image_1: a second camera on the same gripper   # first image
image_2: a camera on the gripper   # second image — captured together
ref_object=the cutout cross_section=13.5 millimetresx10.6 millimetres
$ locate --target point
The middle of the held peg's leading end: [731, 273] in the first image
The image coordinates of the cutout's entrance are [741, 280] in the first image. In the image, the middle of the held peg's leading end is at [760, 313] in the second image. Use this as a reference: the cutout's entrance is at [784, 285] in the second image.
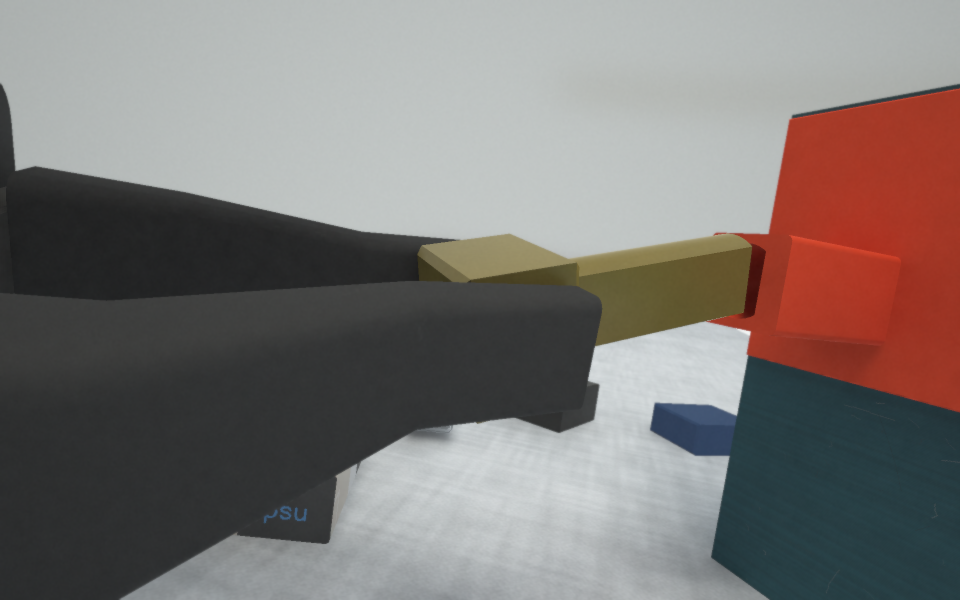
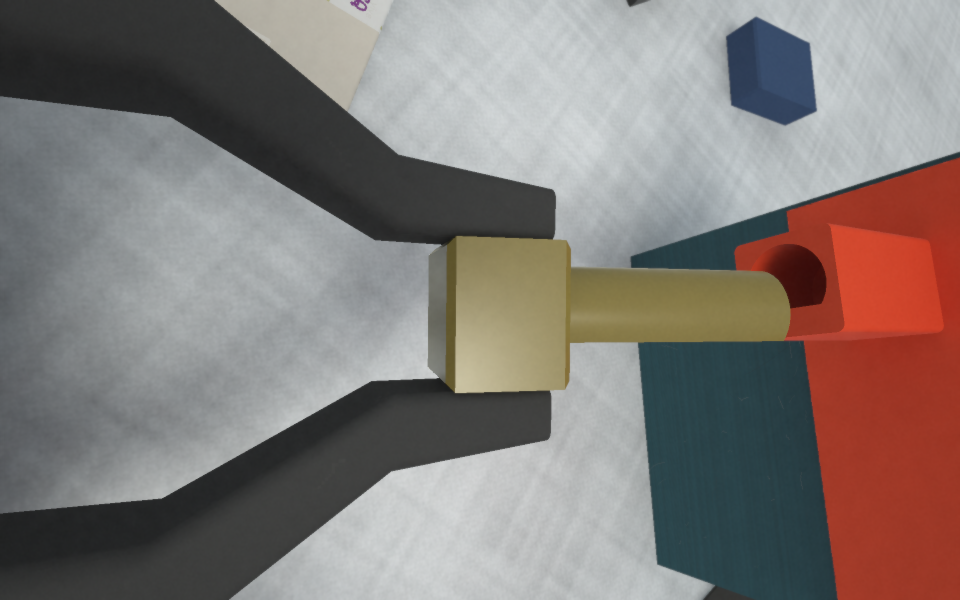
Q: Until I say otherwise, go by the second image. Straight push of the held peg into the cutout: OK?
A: Not yet. Tilt the held peg's back end 15° toward the viewer, pivoting on its leading end. Roll it 9° anticlockwise, as seen from its back end. Move the held peg 4.7 mm toward the top of the picture and 1.8 mm away from the viewer. Then push it straight in.
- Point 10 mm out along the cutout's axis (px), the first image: [699, 274]
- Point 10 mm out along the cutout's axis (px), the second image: [743, 282]
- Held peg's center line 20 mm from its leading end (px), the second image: [640, 313]
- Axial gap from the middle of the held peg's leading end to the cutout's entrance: 8.2 mm
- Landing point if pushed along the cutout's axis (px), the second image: [793, 314]
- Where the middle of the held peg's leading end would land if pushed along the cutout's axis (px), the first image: [766, 279]
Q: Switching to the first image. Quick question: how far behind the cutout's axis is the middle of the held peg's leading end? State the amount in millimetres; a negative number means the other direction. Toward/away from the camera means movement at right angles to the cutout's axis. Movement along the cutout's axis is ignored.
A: -5.0
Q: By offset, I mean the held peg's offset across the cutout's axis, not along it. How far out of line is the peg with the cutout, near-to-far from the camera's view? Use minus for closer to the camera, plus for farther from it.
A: -5.0 mm
